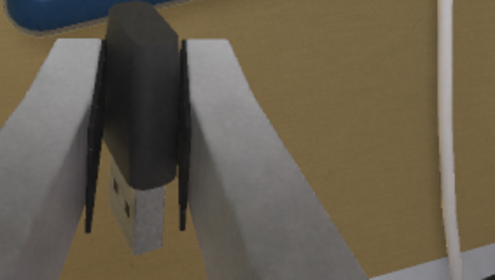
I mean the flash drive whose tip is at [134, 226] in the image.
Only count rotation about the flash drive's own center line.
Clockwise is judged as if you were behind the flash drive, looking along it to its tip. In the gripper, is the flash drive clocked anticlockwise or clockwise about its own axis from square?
Anticlockwise

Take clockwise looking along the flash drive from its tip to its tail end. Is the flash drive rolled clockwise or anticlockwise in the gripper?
Clockwise
